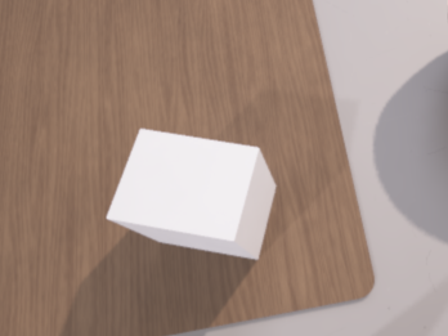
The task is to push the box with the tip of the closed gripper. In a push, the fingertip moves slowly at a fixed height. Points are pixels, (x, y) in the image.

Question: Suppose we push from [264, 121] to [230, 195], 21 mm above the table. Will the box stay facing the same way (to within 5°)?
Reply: No.
